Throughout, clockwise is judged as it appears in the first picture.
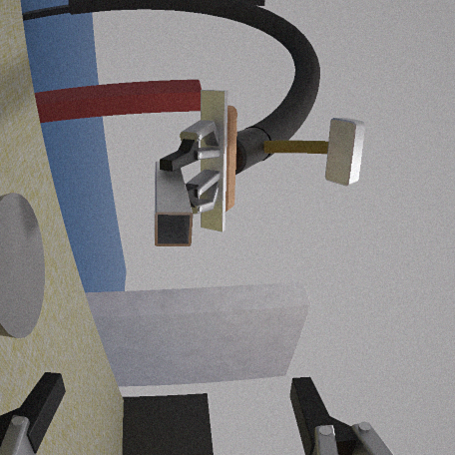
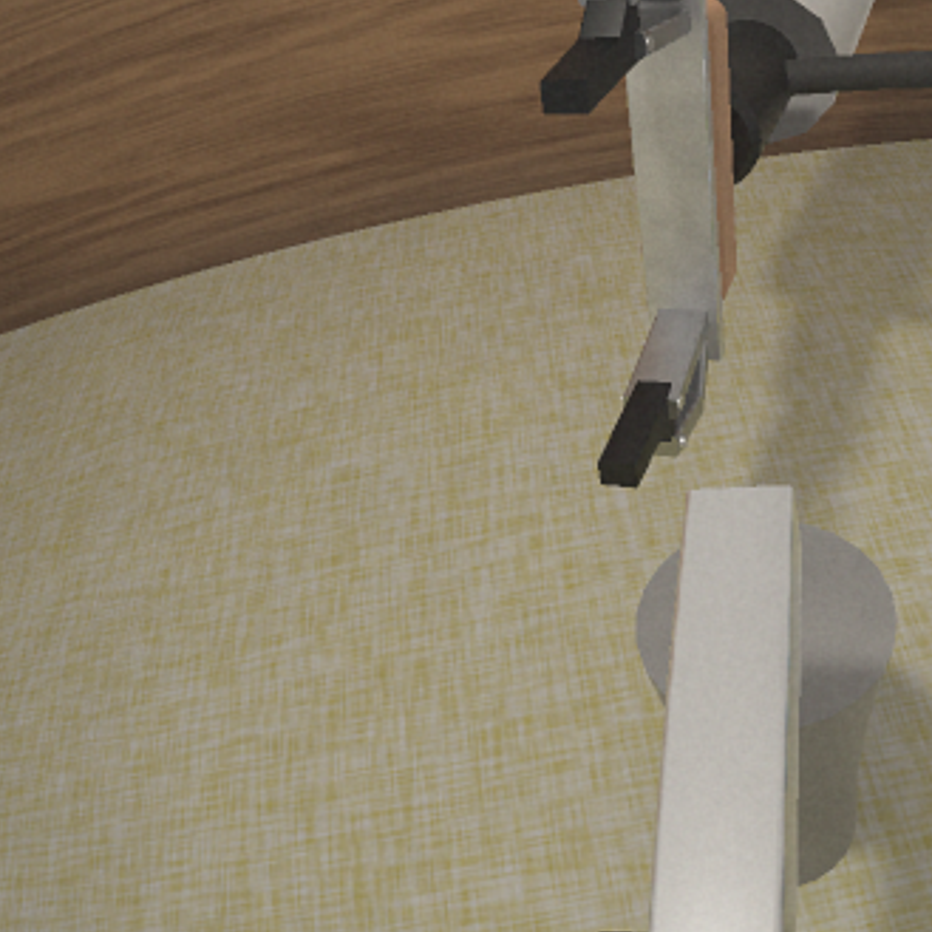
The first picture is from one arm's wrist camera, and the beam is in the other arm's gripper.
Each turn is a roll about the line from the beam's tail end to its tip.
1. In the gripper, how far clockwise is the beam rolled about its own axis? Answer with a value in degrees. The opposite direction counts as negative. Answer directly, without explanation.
4
